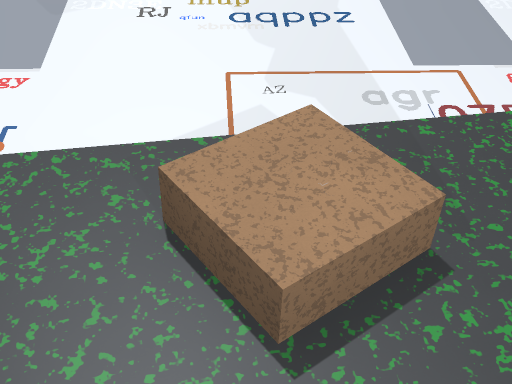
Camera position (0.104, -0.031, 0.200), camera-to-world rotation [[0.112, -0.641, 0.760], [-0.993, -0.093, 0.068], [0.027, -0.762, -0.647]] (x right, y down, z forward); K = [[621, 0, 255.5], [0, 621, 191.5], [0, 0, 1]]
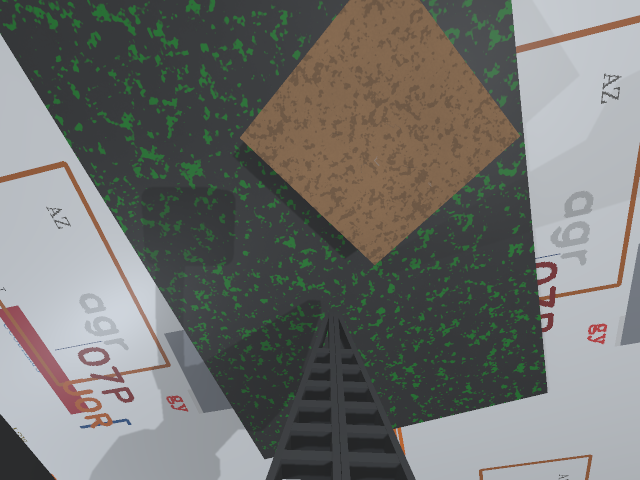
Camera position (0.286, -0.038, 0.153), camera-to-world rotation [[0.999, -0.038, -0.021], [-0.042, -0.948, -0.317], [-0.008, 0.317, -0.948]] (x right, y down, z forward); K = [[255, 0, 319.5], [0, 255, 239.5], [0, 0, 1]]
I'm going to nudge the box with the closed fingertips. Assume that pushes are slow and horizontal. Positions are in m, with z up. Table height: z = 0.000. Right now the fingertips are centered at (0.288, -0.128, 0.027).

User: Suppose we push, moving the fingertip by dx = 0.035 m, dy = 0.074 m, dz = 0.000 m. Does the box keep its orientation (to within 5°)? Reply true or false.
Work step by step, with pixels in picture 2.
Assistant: The push goes from (332, 318) to (401, 186).
In picture 2, it goes mostly up.
The center of mass is at (372, 139). Projected to the push's height, it's at (377, 137).
The push's line passes right of the center of mass.
Pushing up, right of the center of mass, turns it counterclockwise.
Answer: false

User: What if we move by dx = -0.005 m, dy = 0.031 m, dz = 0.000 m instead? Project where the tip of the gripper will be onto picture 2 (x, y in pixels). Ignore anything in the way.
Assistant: (321, 269)
